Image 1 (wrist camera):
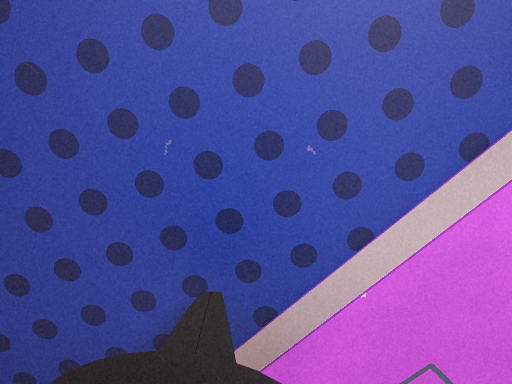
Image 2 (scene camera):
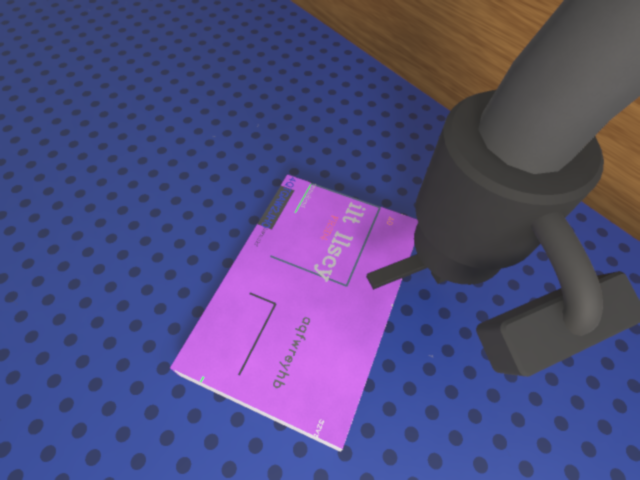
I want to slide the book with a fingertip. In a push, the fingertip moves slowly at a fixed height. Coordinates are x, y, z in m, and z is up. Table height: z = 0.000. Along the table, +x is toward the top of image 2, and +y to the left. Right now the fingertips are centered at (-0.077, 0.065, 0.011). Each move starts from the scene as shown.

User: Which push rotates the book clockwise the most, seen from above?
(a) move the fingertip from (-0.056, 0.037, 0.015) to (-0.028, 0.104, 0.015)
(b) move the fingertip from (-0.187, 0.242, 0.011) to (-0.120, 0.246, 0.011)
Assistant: (b)
